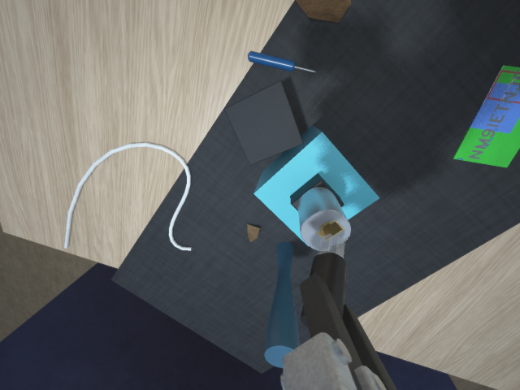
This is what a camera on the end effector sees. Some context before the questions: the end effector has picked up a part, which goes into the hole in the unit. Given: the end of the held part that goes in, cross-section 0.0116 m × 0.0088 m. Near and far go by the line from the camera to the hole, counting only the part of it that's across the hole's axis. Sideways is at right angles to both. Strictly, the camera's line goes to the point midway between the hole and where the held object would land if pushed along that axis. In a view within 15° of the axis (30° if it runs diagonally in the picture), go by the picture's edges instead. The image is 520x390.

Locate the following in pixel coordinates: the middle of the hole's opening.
[330, 231]
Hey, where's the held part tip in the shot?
[332, 240]
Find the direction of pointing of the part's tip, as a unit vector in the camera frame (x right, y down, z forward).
[0.36, -0.58, 0.73]
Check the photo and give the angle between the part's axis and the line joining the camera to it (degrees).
47.3
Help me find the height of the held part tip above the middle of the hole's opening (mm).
9
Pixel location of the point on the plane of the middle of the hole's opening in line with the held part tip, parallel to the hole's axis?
[329, 231]
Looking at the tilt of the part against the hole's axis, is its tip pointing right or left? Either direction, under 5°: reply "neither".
Right
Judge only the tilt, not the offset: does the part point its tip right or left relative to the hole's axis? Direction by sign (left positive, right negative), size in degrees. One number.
-19.0
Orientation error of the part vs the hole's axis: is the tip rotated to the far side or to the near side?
Near side
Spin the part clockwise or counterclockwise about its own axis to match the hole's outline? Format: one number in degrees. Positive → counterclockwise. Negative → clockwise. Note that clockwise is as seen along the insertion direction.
3.0
